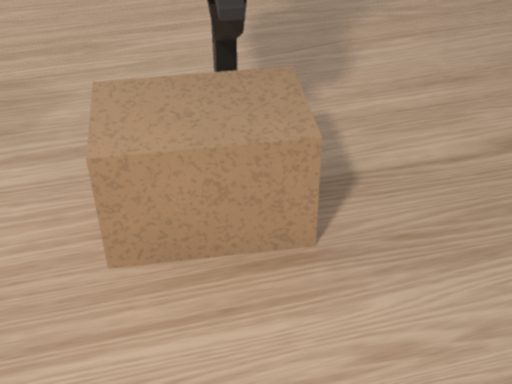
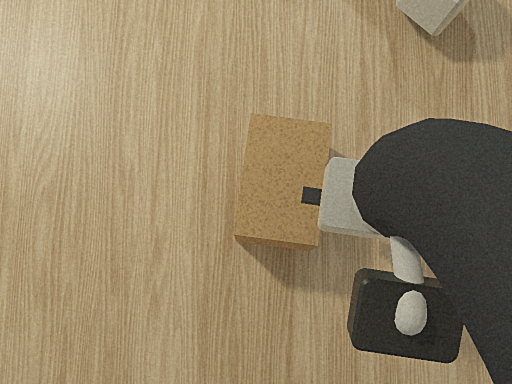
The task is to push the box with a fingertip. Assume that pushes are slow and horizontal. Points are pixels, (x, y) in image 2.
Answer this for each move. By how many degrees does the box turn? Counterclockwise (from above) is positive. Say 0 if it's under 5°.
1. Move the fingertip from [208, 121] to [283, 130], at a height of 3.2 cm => -31
